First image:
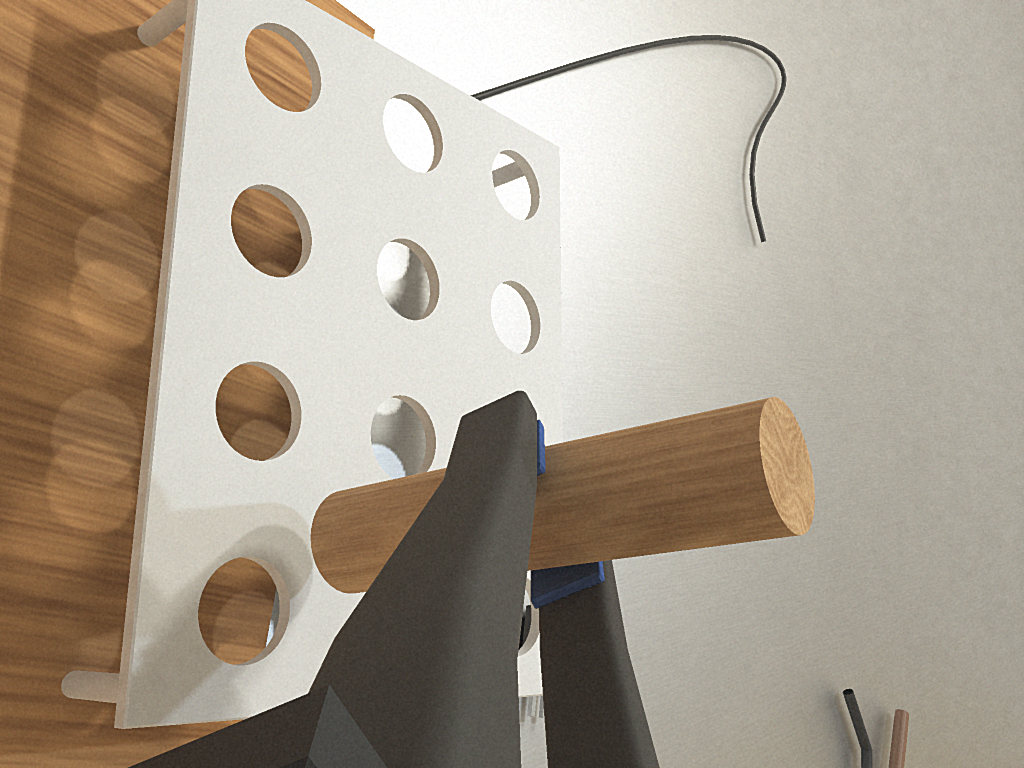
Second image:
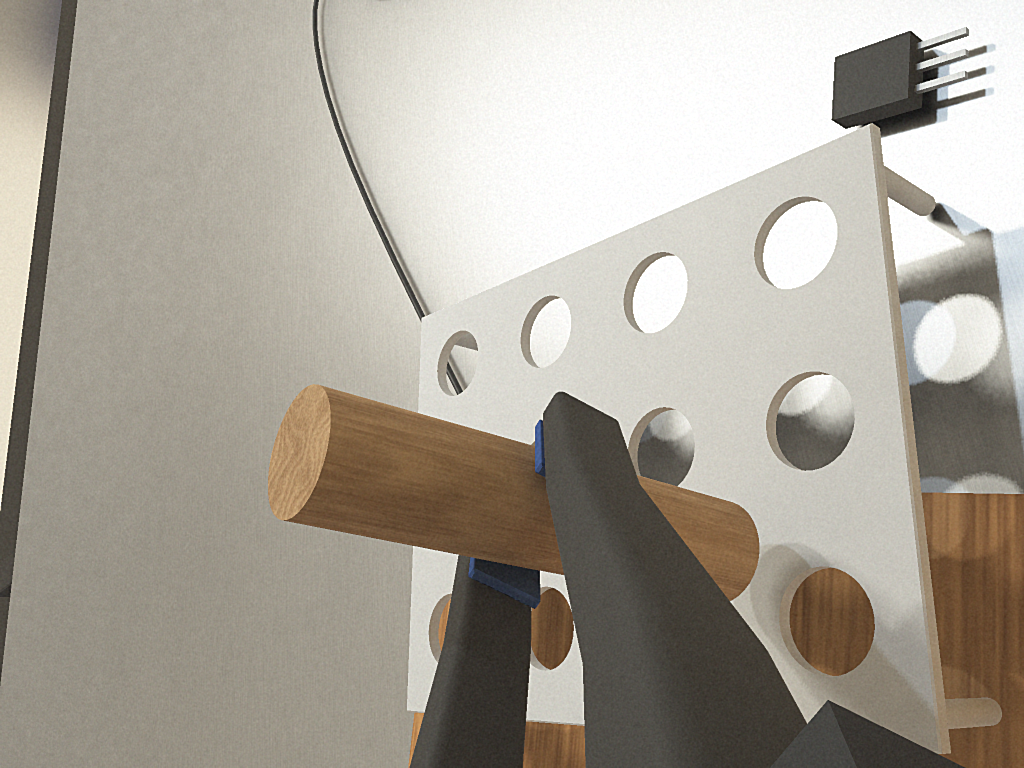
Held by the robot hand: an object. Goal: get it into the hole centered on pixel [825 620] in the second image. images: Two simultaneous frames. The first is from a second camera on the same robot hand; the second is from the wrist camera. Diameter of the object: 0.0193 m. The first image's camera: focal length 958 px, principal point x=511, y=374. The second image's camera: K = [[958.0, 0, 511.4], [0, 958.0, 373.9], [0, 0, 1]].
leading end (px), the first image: x=349, y=541
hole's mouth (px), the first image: x=245, y=610
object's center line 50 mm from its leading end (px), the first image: x=573, y=502
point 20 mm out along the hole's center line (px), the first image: x=312, y=609
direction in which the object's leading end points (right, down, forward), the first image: [-0.80, 0.22, 0.55]
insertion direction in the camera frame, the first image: [-0.75, 0.17, 0.64]
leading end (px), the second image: x=718, y=551
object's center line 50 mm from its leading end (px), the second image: x=503, y=500
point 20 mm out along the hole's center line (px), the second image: x=759, y=616
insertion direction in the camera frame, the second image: [0.76, 0.19, 0.62]
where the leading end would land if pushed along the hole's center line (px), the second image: x=762, y=557
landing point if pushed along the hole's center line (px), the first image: x=304, y=545

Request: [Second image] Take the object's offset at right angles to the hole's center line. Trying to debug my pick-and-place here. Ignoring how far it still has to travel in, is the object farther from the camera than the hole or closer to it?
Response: Farther

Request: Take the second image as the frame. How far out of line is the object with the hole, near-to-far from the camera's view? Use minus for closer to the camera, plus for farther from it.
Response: +14 mm

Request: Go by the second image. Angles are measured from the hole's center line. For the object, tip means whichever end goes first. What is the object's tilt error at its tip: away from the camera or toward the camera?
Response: The tip is off by 4.9° toward the camera.

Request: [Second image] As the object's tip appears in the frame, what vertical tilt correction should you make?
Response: Tip tilted up

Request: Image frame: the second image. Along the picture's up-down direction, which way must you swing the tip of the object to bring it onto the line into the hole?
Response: Upward
